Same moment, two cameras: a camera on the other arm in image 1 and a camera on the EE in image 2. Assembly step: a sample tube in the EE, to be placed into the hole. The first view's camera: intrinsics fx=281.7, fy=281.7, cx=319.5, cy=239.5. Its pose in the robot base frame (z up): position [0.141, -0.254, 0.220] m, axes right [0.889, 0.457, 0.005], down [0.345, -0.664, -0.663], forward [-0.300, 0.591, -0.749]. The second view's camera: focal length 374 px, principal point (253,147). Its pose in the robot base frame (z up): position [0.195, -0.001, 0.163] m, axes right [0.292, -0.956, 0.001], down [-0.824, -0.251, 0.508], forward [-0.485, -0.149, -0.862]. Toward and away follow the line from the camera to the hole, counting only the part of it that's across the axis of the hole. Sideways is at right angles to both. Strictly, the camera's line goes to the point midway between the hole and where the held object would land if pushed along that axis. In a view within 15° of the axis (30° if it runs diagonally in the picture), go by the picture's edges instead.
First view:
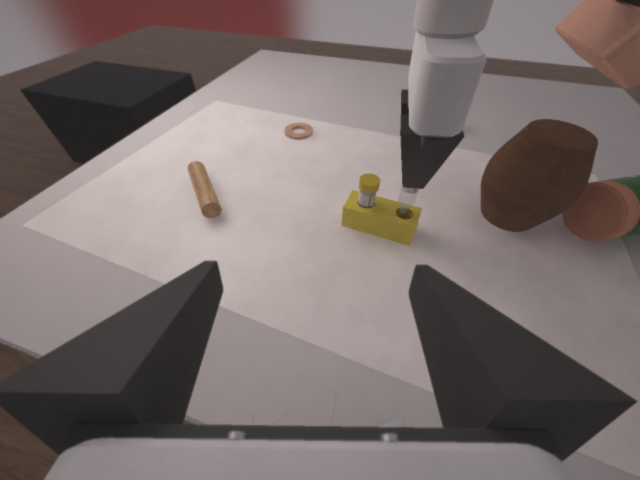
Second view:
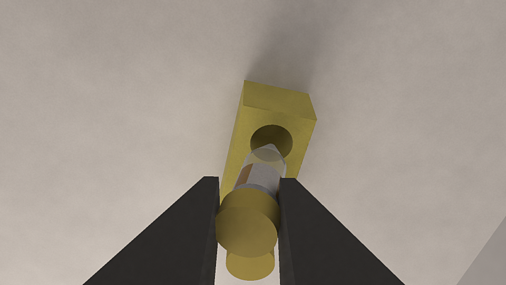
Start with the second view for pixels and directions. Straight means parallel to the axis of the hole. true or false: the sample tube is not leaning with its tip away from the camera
false
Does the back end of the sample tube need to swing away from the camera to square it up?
Yes
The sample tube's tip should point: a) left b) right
a
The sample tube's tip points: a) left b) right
b
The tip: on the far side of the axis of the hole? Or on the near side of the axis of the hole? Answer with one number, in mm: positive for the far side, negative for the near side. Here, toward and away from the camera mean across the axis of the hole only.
1.7
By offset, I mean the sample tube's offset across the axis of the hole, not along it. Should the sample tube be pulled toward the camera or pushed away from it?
pulled
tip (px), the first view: (403,212)
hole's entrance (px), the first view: (404,213)
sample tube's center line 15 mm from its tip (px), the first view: (406,199)
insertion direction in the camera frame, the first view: [-0.01, 0.66, 0.75]
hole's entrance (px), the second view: (271,143)
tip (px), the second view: (270,147)
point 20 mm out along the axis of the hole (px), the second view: (273,170)
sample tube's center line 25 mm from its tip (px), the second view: (260,181)
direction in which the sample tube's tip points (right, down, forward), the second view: [0.19, -0.48, 0.85]
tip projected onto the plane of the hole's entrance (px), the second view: (270,147)
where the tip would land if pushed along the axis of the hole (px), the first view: (402,212)
